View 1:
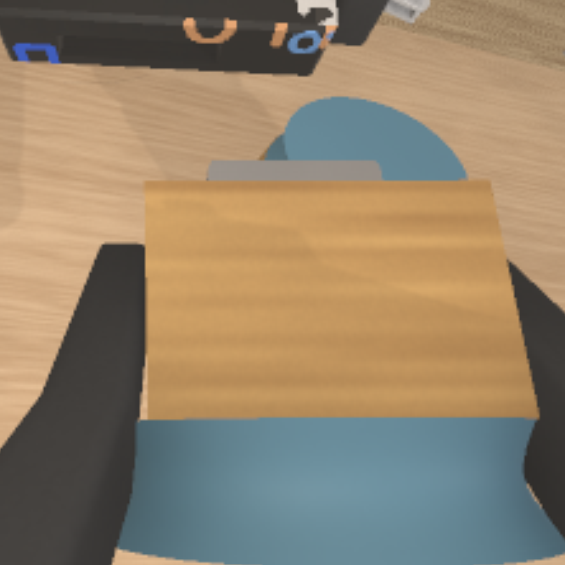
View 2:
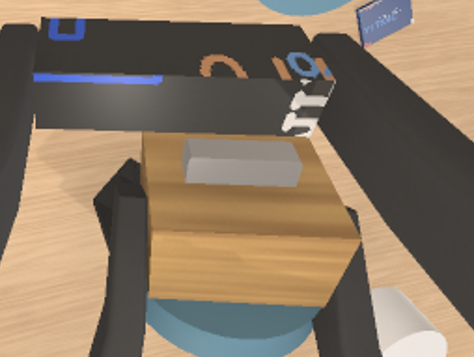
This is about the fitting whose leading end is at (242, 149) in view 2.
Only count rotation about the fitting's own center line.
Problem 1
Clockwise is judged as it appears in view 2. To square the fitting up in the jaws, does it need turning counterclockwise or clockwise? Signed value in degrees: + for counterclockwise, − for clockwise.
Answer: 0
